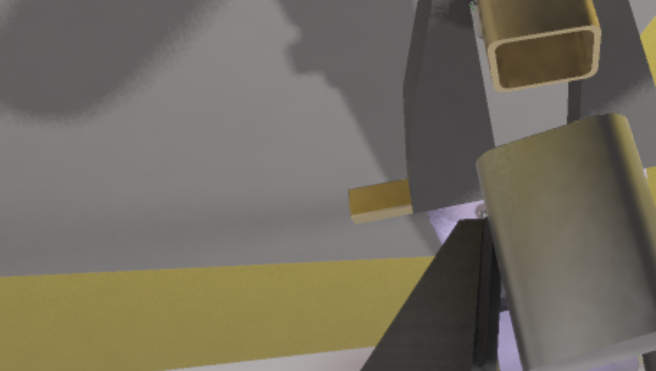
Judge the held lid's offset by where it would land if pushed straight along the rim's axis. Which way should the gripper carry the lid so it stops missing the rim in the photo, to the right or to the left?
It should carry it to the right.
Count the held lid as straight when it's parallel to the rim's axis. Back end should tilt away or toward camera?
toward
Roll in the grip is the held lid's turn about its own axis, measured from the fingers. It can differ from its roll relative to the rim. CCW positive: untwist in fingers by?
-9°
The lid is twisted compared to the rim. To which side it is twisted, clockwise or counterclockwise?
Counterclockwise
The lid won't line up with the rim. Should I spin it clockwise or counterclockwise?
Spin it 13° clockwise.
